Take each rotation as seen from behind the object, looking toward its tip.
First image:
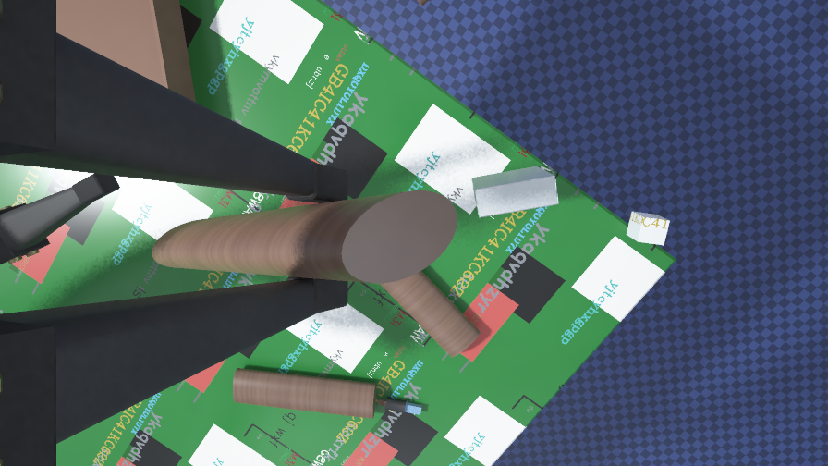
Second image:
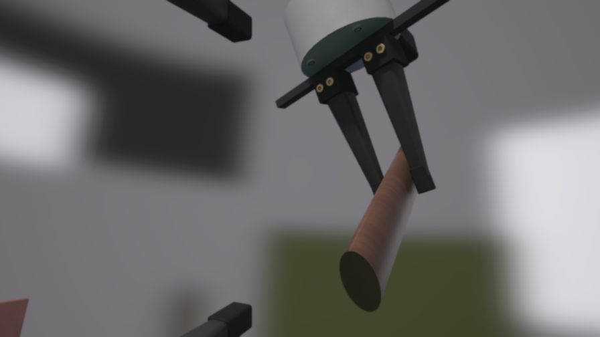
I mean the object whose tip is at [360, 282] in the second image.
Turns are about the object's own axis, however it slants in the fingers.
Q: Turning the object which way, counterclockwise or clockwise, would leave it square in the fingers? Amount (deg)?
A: Clockwise, 18°
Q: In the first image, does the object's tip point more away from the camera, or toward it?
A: Away
